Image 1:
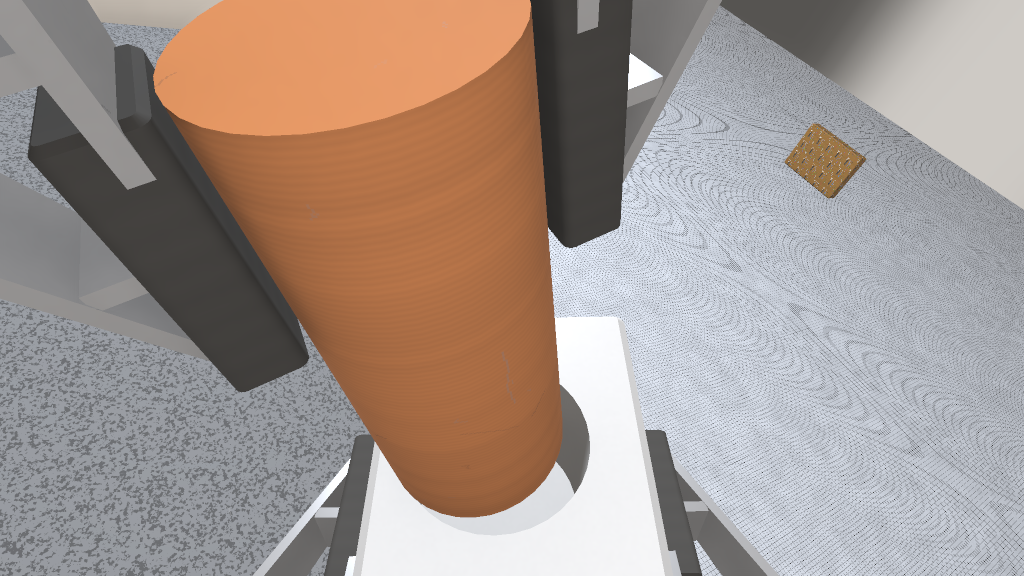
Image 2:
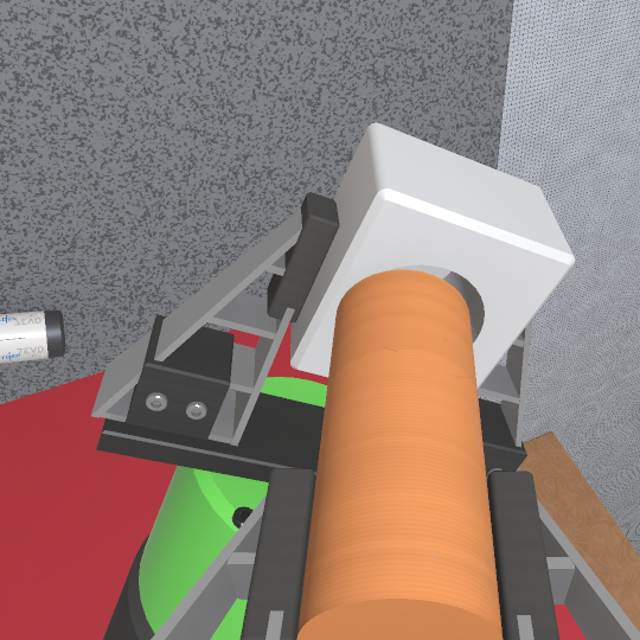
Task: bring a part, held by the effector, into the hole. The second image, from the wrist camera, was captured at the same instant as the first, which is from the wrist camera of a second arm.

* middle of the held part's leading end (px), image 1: (475, 429)
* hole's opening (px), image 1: (495, 438)
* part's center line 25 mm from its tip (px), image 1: (440, 320)
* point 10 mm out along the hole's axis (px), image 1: (492, 399)
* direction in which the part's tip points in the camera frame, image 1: [0.10, 0.65, 0.76]
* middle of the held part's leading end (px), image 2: (402, 322)
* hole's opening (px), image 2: (413, 322)
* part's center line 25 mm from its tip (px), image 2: (401, 432)
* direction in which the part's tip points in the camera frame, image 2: [0.02, -0.65, 0.76]
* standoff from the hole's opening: 2 mm
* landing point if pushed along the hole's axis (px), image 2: (401, 316)
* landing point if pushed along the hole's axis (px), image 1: (476, 435)

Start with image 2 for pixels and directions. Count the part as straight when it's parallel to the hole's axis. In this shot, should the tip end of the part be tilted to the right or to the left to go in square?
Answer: It should be tilted to the left.

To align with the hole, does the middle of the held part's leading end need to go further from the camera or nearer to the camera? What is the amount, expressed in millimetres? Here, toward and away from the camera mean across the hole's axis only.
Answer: 2 mm further

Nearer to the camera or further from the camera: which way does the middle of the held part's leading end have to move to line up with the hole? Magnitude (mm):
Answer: 2 mm further
